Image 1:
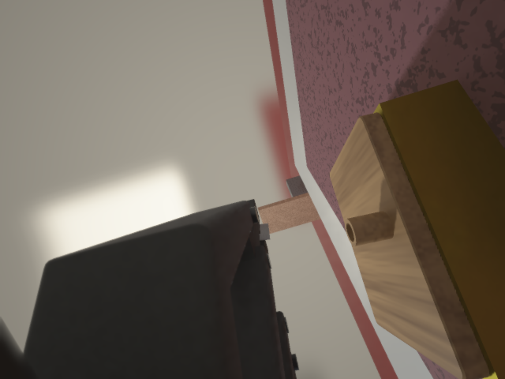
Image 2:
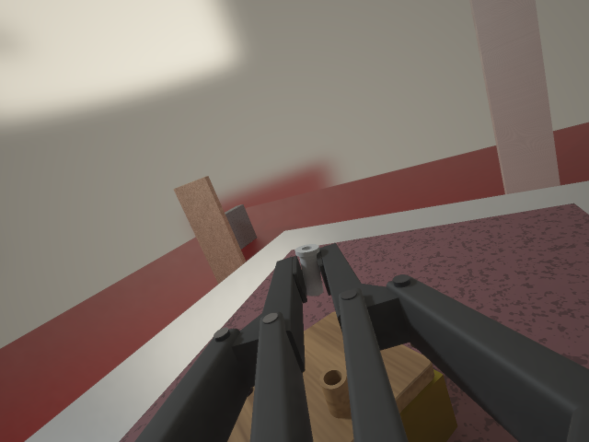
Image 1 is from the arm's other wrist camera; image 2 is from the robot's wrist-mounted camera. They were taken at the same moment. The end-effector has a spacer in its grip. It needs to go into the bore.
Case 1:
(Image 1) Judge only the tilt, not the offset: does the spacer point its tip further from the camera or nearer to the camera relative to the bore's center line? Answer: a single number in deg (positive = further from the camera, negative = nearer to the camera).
2
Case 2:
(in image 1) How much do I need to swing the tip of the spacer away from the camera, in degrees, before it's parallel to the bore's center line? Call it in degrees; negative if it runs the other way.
-2
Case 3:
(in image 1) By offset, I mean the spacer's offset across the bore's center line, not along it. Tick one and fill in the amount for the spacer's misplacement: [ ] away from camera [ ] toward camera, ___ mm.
Away from camera, 10.7 mm
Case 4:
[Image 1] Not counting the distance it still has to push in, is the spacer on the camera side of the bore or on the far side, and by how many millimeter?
On the far side, 10.7 mm.
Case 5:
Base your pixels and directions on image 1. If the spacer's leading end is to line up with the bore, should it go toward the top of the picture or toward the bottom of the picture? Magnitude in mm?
Down, 8.3 mm
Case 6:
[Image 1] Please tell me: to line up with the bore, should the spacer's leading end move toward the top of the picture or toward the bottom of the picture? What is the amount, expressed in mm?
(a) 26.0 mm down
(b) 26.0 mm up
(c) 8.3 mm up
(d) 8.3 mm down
d
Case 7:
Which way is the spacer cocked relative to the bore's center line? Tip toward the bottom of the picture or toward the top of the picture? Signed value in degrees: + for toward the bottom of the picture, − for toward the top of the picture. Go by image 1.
6
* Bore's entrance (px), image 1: [350, 232]
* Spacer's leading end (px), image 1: [269, 231]
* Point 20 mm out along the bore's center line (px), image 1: [305, 241]
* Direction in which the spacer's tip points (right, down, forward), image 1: [0.99, -0.12, -0.03]
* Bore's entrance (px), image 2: [332, 377]
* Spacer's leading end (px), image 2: [315, 291]
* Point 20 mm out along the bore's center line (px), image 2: [320, 339]
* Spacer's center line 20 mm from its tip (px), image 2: [307, 251]
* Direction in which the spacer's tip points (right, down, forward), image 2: [0.18, 0.96, 0.20]
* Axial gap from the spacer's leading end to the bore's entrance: 35.3 mm
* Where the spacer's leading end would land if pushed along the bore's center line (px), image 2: [334, 355]
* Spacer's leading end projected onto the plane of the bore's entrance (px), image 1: [338, 216]
